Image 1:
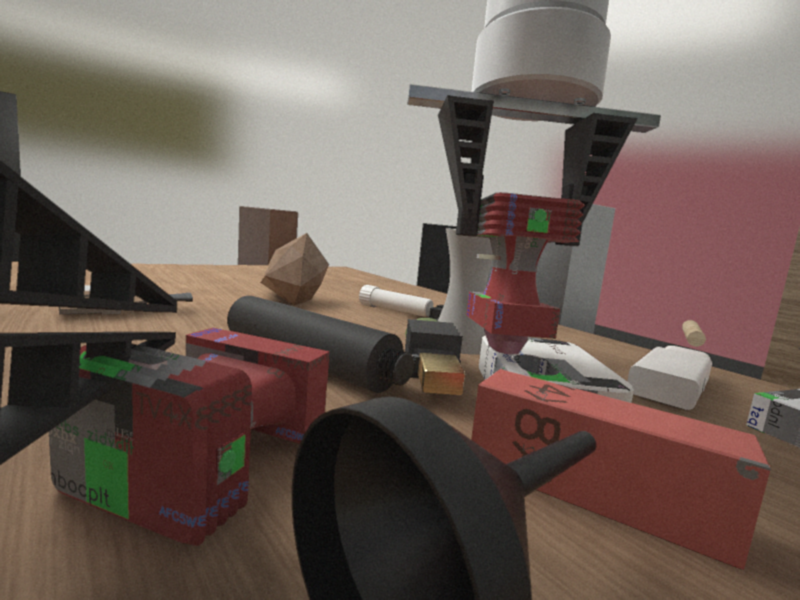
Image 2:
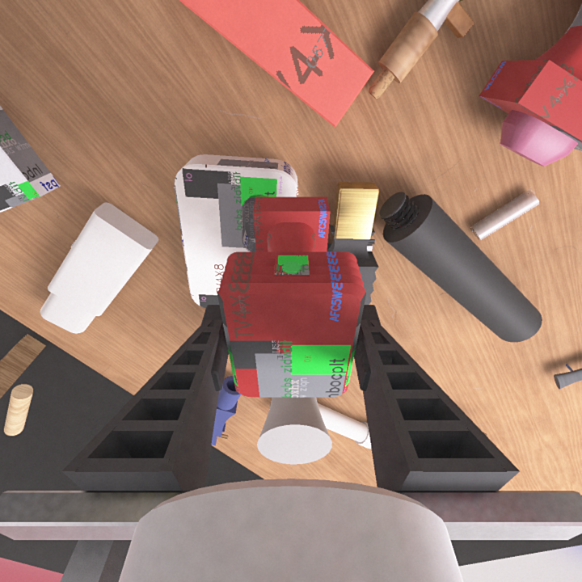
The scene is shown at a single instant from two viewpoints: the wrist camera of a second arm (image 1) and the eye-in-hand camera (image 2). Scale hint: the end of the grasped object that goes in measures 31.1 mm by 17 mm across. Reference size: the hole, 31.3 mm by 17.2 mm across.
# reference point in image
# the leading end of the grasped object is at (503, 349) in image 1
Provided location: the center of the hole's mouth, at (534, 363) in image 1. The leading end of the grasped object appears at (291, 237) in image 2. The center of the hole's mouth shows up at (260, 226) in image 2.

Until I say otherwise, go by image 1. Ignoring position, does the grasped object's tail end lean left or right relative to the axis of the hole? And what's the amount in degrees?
1 degree left

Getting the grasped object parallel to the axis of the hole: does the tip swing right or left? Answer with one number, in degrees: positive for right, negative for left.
-1

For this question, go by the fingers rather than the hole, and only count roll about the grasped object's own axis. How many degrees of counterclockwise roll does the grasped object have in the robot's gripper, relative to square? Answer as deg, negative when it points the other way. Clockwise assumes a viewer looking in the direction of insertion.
0

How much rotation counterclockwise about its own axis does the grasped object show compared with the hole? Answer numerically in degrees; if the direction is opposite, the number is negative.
+4

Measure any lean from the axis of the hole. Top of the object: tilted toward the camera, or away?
Away

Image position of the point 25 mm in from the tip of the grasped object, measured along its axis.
(509, 298)

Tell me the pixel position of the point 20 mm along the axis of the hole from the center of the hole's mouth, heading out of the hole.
(540, 324)

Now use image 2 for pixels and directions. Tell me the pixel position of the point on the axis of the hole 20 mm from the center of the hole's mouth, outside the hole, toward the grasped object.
(256, 245)

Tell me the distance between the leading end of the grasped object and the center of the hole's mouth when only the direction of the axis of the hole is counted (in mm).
5.3

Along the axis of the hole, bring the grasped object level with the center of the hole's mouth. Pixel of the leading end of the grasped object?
(291, 232)

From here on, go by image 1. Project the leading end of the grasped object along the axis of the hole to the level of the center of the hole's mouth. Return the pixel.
(501, 359)
